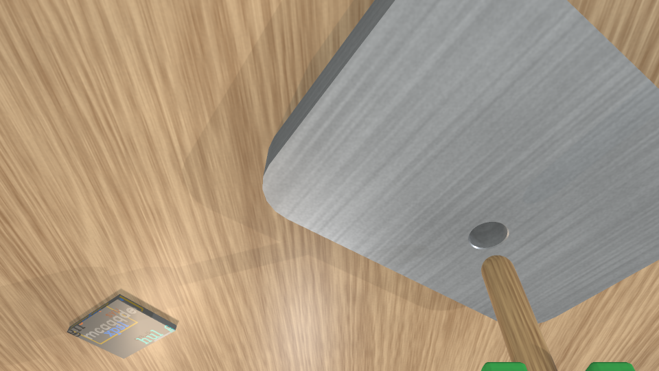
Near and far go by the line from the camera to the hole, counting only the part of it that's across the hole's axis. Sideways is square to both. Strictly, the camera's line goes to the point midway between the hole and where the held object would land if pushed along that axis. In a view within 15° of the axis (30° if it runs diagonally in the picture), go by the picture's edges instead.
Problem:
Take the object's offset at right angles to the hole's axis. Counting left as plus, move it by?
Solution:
-0.8 mm
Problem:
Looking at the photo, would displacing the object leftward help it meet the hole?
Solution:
No
